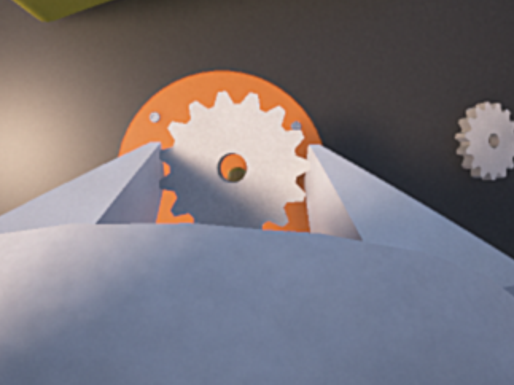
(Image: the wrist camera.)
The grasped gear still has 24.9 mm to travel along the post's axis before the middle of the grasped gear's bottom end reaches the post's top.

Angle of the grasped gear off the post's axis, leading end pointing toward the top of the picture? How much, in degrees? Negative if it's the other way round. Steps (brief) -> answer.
Leading end at (235, 167)
10 mm back along its center line: (231, 168)
If it were straight, that would be at (235, 168)
The difference has a component of 0.7 px toward the top of the picture
At about 3.99 px/mm, that's 0.7 / 3.99 = 0.2 mm
Its rear end leans asin(0.2 / 10) = 1° that way, so its leading end points toward the bottom of the picture
Final answer: -1
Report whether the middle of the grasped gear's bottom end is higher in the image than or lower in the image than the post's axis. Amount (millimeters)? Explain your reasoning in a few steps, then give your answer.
Leading end at (235, 167), post at (238, 178)
Gap along the axis ≈ 24.9 mm
Pushed straight on, it lands at (233, 166)
Its miss has a component of 11.9 px toward the top of the picture
Scale that way ≈ 2.91 px/mm
Offset = 11.9 / 2.91 = 4.1 mm
Final answer: 4.1 mm higher
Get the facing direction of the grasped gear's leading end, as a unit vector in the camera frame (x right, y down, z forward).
[0.10, 0.06, 0.99]
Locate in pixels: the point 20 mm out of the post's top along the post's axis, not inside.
(240, 181)
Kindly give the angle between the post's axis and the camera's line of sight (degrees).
3
